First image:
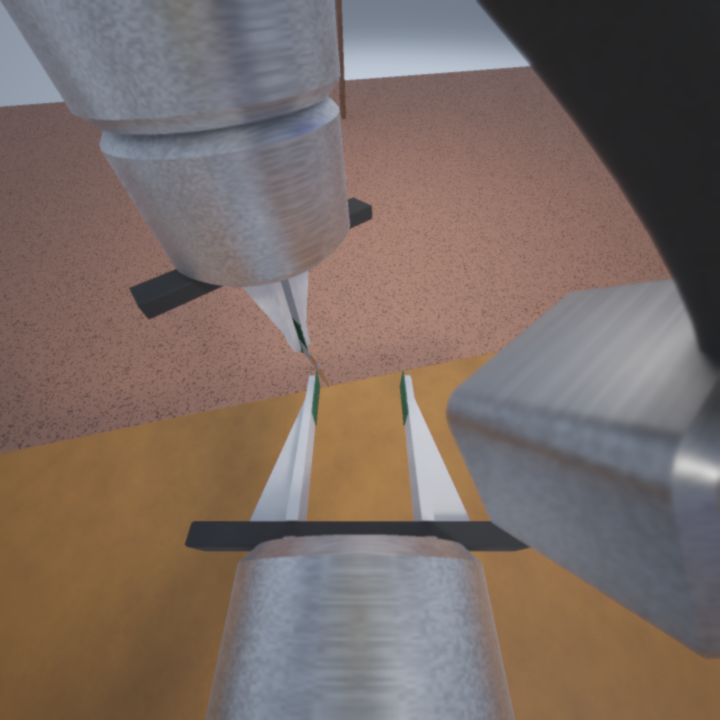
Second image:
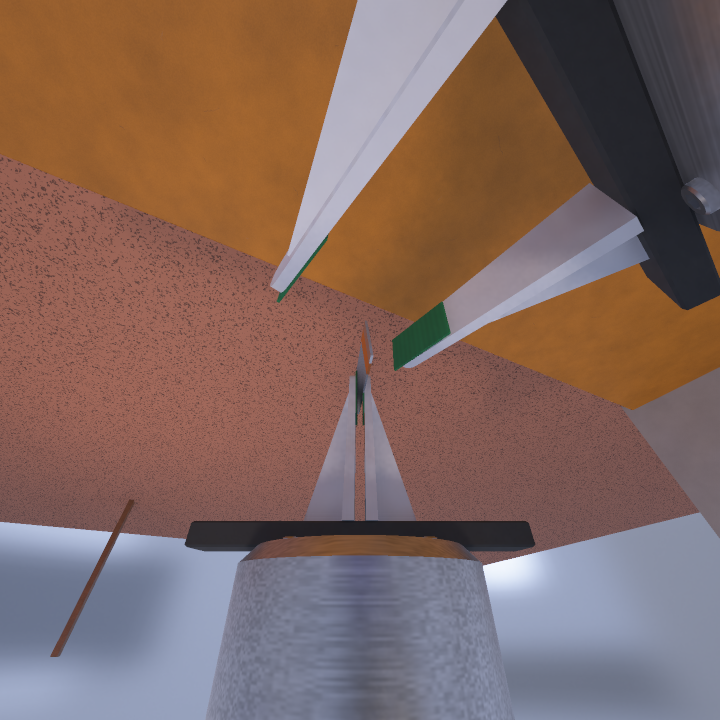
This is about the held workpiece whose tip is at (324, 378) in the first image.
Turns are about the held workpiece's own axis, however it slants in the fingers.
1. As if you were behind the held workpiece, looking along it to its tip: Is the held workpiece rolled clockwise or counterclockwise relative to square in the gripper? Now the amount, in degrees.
Clockwise, 6.7°

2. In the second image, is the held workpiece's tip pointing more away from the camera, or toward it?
Toward

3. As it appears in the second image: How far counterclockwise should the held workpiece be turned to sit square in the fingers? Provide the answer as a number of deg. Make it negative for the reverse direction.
-6.7

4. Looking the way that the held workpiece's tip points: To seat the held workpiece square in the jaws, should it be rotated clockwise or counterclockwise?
Counterclockwise
